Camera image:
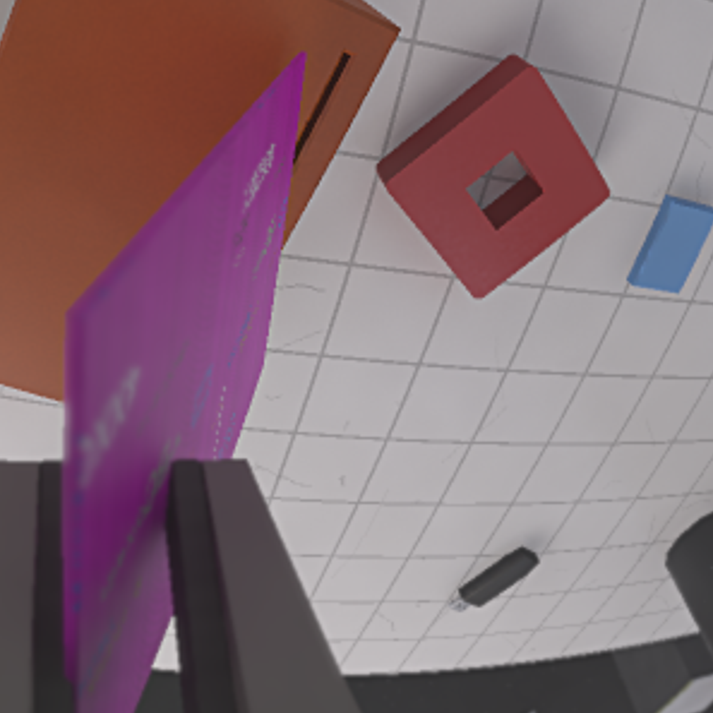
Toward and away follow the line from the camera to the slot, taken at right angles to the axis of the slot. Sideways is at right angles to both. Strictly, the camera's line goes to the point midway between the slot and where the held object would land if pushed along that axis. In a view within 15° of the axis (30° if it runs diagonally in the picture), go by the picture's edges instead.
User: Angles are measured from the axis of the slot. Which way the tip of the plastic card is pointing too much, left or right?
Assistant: It points too much to the right.
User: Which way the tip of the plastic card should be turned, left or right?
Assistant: It should be turned to the left.
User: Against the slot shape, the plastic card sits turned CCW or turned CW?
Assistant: CCW
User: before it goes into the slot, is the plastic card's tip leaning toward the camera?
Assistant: no
